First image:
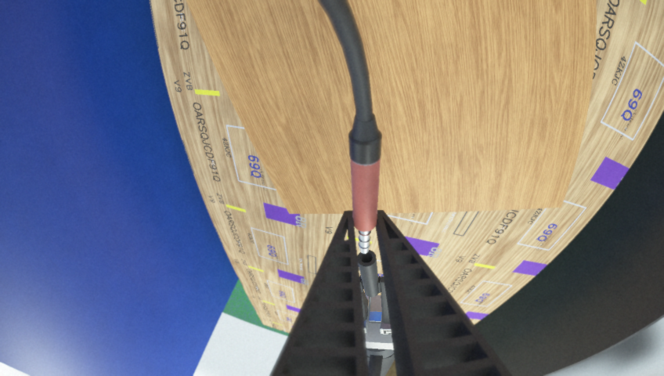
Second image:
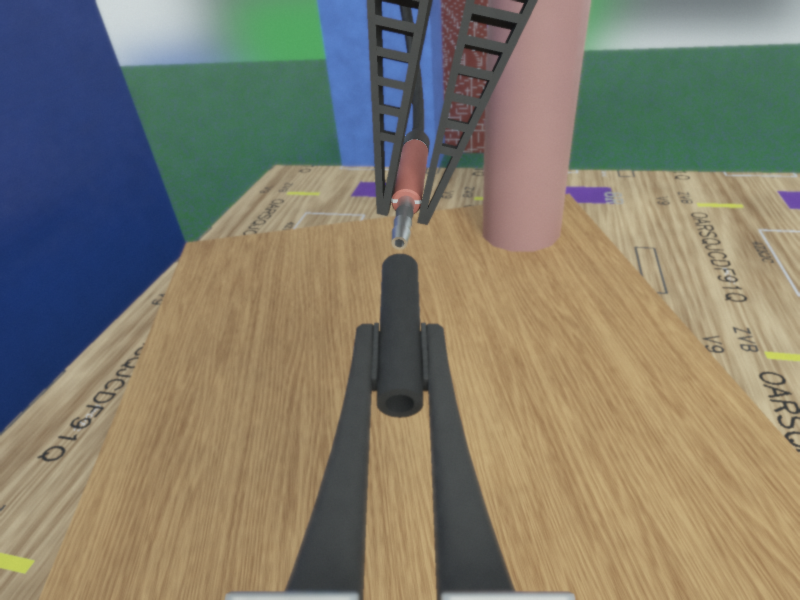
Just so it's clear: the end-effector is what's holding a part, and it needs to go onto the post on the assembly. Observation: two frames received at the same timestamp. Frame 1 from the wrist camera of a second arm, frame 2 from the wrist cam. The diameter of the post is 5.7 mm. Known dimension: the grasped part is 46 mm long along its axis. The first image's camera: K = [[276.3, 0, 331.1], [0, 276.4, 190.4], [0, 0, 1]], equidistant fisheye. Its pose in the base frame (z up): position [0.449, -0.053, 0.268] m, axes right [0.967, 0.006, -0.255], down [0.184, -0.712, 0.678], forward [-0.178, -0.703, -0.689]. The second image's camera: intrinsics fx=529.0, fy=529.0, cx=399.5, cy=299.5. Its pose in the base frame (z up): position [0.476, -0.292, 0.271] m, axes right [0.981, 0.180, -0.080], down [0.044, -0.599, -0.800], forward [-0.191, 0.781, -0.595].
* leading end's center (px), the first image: (366, 257)
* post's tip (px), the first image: (364, 249)
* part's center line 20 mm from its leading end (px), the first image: (369, 273)
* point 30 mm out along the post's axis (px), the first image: (363, 275)
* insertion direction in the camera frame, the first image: [-0.09, -0.67, -0.74]
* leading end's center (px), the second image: (399, 267)
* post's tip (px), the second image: (399, 243)
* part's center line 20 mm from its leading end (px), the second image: (399, 318)
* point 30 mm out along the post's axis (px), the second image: (387, 314)
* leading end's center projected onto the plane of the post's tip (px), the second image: (403, 246)
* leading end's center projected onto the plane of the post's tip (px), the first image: (366, 247)
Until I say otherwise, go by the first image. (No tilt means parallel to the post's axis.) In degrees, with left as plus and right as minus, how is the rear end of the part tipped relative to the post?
-6°
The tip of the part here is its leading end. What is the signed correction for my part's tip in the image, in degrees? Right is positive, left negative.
6°
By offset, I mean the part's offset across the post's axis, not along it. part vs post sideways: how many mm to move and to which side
1.2 mm, left
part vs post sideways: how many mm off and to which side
1.2 mm, right
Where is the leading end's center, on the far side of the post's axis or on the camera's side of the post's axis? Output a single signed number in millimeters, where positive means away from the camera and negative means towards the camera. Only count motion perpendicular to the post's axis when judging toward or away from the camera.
0.9
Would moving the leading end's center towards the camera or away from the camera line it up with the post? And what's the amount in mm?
0.9 mm towards
